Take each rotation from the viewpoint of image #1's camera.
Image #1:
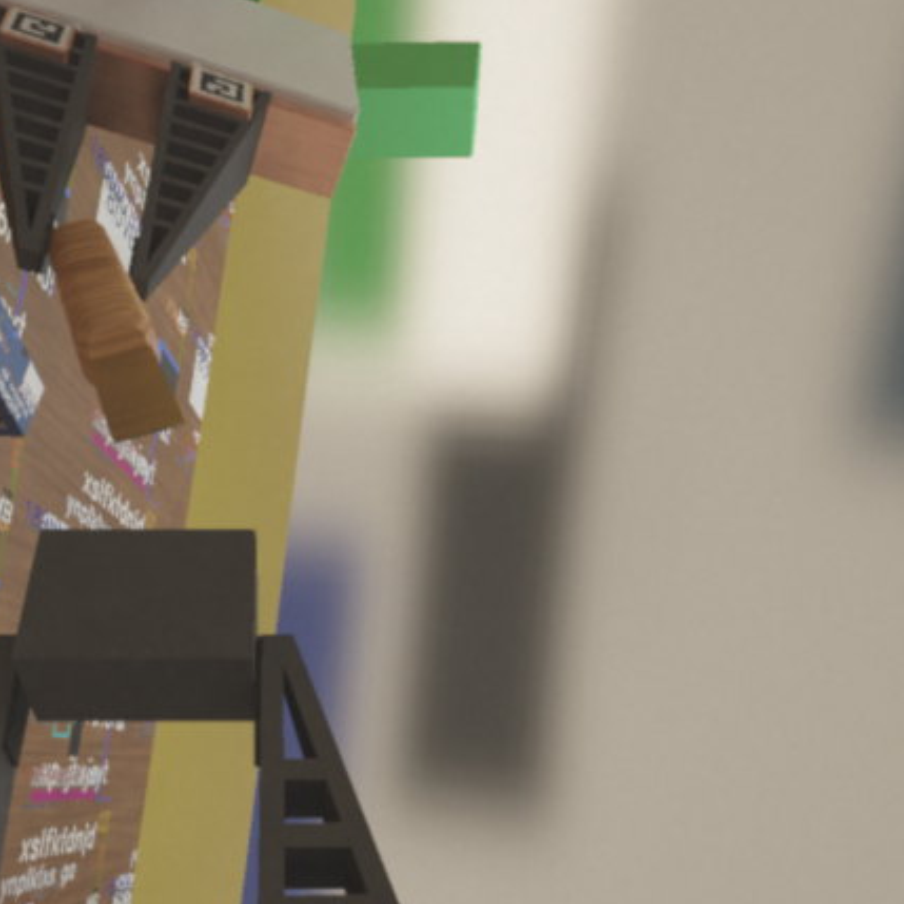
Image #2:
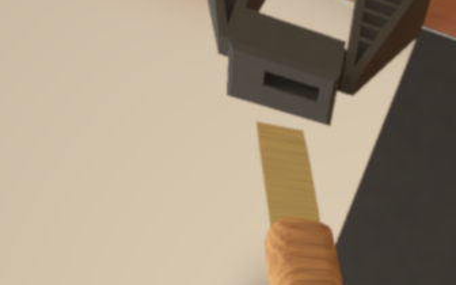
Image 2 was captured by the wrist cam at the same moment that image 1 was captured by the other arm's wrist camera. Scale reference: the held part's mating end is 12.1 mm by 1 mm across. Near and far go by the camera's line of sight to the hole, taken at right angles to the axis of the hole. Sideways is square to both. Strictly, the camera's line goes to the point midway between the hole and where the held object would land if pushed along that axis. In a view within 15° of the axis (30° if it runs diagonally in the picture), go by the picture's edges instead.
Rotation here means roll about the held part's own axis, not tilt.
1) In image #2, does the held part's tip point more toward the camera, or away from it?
Away
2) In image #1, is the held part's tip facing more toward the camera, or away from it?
Toward
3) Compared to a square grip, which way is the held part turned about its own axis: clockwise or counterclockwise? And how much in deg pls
Counterclockwise, 25.3 deg
